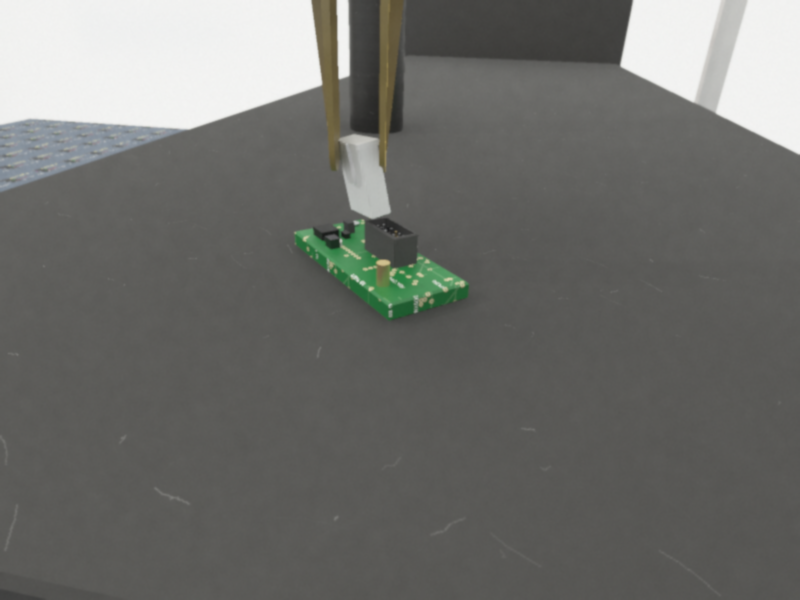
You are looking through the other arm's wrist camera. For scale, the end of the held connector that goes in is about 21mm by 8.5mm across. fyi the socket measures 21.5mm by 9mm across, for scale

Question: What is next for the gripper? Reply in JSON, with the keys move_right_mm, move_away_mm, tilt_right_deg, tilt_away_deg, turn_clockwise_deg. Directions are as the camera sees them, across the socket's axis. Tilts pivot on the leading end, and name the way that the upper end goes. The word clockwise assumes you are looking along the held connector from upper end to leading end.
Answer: {"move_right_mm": 8.2, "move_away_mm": -5.2, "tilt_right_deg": 11, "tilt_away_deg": -1, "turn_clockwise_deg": -4}
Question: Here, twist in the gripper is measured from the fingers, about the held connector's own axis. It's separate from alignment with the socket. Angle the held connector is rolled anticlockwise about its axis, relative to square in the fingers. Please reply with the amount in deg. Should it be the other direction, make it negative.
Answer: 29
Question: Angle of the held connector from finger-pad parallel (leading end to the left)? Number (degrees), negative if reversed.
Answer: -11
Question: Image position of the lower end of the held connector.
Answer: [370, 211]
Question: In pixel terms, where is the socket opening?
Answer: [390, 227]
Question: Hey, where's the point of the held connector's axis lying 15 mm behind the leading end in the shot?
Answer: [362, 174]
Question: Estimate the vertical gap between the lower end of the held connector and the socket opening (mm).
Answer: 4.7 mm
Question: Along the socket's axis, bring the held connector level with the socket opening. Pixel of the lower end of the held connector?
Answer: [370, 222]
